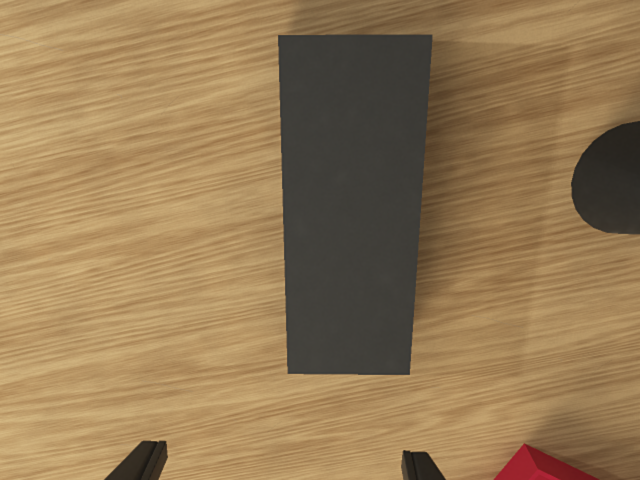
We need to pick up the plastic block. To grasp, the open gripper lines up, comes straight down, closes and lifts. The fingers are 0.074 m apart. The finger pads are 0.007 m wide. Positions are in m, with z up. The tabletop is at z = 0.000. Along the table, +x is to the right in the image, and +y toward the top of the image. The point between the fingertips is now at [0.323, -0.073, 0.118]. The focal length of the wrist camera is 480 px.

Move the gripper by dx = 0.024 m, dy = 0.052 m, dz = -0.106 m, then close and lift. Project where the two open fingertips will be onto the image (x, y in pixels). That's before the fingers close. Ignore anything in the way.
[274, 205] and [425, 211]

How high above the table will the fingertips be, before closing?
0.012 m

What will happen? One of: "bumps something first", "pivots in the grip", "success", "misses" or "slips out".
success
